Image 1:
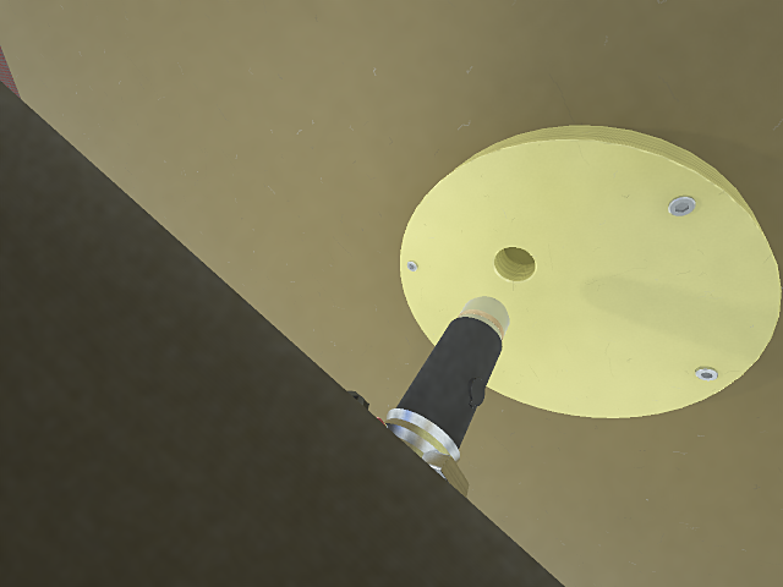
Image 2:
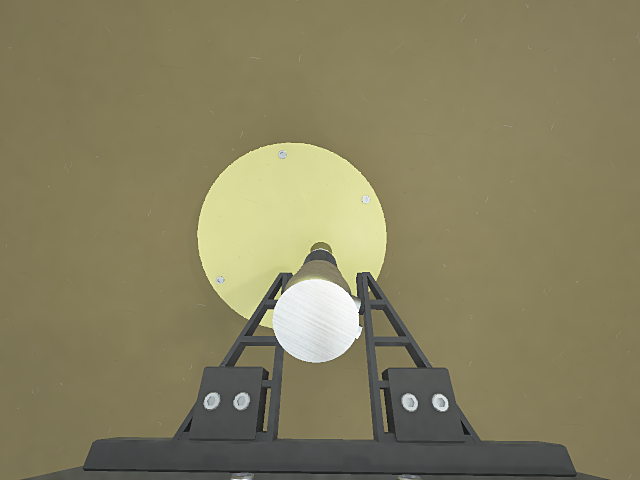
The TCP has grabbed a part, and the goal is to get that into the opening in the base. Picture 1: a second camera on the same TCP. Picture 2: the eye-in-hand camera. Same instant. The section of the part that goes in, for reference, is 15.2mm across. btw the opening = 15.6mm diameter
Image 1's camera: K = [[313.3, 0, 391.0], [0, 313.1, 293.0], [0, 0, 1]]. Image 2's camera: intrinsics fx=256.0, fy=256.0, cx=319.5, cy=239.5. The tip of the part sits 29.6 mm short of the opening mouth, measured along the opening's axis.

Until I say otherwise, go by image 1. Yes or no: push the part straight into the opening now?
Yes. It's lined up and straight, so slide it straight in.
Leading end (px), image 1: x=488, y=311
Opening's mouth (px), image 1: x=513, y=265
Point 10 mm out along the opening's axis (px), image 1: x=506, y=279
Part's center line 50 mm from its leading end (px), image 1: x=418, y=442
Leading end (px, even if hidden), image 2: x=320, y=261
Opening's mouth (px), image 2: x=321, y=253
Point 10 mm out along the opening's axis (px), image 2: x=320, y=255
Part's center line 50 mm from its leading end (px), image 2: x=318, y=285
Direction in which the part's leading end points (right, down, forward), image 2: [0.02, -0.10, 0.99]
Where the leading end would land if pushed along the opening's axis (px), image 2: x=321, y=252
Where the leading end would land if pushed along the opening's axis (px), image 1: x=513, y=265
